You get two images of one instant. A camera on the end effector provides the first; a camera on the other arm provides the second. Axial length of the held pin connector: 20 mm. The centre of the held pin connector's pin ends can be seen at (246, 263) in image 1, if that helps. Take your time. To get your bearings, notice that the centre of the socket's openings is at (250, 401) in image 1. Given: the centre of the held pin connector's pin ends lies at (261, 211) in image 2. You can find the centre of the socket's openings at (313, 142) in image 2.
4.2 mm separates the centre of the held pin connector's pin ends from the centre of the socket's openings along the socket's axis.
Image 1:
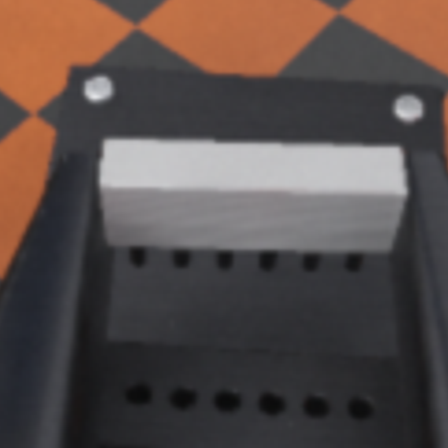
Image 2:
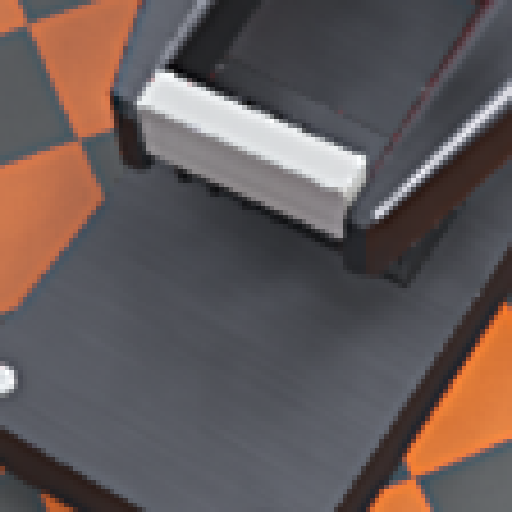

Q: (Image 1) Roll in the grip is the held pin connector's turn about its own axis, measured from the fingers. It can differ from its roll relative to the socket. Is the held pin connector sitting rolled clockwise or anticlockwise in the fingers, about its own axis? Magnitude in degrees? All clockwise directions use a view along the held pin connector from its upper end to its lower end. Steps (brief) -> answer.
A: Across its lower end, its midline runs from (132, 260) to (358, 265)
Square in the fingers, that would run from (132, 260) to (358, 265)
So it's rolled about 0°
Answer: 0°

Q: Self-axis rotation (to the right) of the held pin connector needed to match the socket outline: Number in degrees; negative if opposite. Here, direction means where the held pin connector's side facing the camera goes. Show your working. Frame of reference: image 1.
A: Across its lower end, its midline runs from (132, 260) to (358, 265)
Matched to the socket, that would run from (133, 254) to (358, 271)
So it's rolled about 4° to the right
Answer: -4

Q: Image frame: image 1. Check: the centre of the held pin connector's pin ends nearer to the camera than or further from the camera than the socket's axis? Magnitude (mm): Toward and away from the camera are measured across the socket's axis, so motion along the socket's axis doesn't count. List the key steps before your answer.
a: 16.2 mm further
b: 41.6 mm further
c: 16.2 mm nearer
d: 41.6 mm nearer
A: Image 1: lower end at (246, 263), socket at (250, 401)
Image 2: lower end at (261, 211), socket at (313, 142)
Let g be the gap along the axis, d the offset away from image 1's camera, and s the offset to the right in image 1
s ≈ -1.1 mm
In image 1 it looks 16.5 mm out along the axis: 0.39 g + 0.92 d + 0.01 s = 16.5
In image 2 it looks -9.5 mm out along the axis: 0.55 g - 0.7 d + 0.45 s = -9.5
Solving: g = 4.2 mm, d = 16.2 mm
Answer: a
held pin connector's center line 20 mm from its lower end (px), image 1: (254, 167)
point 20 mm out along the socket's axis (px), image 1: (254, 324)
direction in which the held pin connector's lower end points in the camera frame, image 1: [-0.05, 0.68, 0.73]
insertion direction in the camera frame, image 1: [-0.02, 0.68, 0.74]
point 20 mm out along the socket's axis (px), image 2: (309, 62)
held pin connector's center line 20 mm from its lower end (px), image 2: (250, 131)
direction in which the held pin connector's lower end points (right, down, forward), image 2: [-0.01, 0.48, 0.88]
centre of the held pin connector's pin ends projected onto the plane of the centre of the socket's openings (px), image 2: (263, 226)
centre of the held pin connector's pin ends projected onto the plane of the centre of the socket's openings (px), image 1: (245, 280)

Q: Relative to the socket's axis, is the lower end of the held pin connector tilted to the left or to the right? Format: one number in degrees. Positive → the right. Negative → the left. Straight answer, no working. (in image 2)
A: 1
